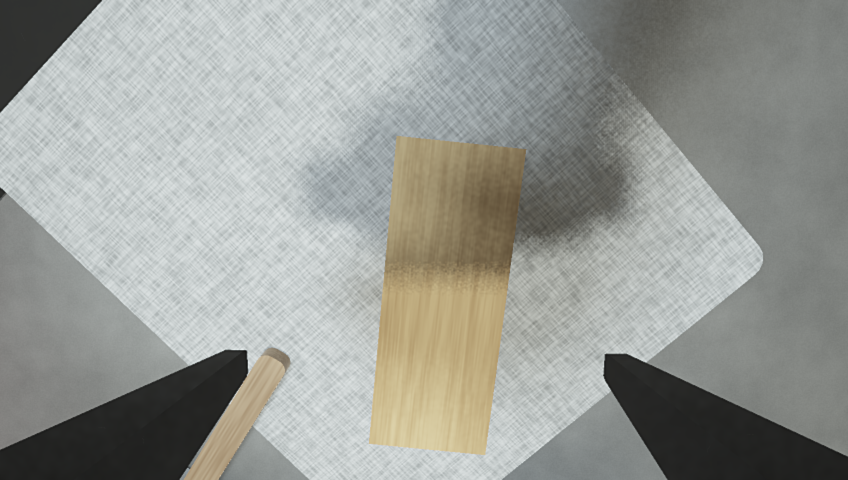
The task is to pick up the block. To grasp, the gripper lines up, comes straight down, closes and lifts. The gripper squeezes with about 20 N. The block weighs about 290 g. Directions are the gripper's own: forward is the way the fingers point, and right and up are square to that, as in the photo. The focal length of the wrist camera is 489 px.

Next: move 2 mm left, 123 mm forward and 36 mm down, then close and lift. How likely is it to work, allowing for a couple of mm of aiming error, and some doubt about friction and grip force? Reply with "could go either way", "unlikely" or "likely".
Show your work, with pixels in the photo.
Open fingertips: [330, 330] and [512, 332]
Their height above the table: 36 mm
Way in: clear.
The fingers overlap it by 13 mm from their tips.
Width at the pads: 63 mm
Once gripped, the pads press on it about 10° from head-on.
Weight: about 290 g
Center of mass: [441, 291], 19 mm horizontally from the middle of where it's gripped
The pads can hold that.
Answer: likely

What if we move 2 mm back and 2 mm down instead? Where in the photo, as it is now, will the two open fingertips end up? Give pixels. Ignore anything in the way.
[246, 372] and [605, 376]

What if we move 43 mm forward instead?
[290, 312] and [561, 314]

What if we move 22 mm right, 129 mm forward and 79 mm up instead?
[374, 110] and [566, 111]

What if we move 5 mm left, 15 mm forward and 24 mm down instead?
[252, 415] and [563, 418]
